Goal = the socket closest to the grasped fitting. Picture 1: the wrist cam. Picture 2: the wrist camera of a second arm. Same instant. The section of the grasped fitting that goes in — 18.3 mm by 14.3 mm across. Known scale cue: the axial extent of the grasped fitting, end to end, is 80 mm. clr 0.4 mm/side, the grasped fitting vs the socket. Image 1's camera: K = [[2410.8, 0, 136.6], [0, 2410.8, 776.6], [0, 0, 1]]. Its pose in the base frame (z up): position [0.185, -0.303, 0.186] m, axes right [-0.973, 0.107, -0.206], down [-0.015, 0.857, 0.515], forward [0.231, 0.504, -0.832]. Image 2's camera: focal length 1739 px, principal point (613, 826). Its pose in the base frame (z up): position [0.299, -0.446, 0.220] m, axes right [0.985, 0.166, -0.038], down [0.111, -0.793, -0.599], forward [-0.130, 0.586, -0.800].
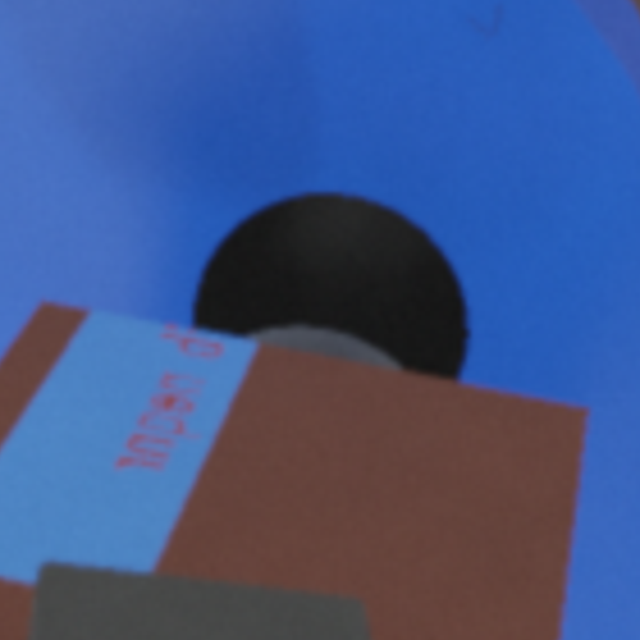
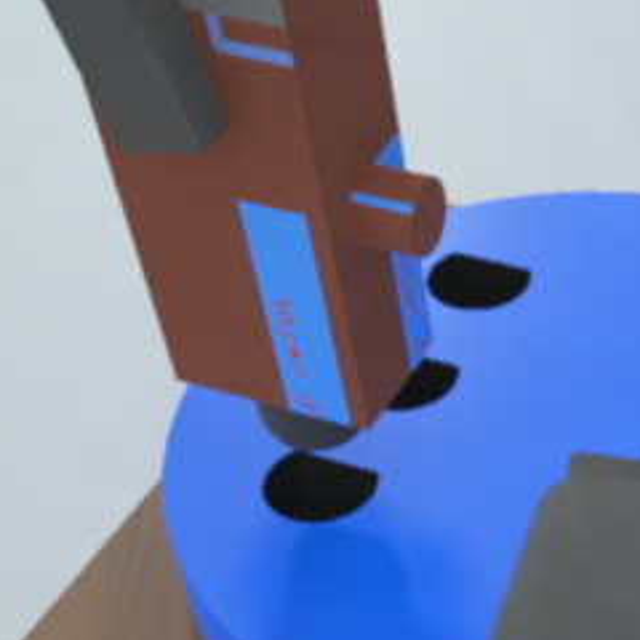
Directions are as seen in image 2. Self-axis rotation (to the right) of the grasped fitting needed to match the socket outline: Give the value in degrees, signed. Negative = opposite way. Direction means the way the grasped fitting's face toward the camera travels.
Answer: -1

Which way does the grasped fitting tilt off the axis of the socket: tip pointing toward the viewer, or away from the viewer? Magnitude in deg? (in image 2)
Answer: Away, 1°

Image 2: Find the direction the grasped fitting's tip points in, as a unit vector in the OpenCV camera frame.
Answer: [0.05, 0.58, 0.81]

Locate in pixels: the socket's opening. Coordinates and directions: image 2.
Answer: (320, 482)

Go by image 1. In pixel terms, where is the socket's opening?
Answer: (329, 328)

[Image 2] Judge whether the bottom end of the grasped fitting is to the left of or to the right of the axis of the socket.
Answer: Right

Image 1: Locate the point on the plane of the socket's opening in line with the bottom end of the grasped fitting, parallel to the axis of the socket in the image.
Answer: (330, 390)

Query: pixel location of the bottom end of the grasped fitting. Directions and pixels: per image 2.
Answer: (319, 419)

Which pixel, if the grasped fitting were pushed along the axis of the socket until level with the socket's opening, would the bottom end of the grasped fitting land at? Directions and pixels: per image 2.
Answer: (329, 463)

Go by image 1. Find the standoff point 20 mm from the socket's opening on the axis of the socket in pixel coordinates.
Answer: (283, 446)

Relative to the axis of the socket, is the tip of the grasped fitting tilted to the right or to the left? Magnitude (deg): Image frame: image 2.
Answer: Right, 1°

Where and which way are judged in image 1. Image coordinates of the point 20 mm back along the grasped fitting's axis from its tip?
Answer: (261, 574)

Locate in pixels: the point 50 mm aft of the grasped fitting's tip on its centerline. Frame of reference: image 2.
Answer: (251, 132)

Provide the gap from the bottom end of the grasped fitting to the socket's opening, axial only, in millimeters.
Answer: 9.2 mm

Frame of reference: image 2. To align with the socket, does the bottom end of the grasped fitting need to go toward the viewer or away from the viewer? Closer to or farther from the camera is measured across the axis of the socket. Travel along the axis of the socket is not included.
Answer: Toward

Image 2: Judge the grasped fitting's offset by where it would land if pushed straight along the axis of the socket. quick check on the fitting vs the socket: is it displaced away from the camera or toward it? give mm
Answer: away from the camera, 4.0 mm

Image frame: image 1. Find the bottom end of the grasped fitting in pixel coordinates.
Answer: (310, 444)

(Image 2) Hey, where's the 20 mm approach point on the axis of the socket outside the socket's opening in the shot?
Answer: (297, 382)
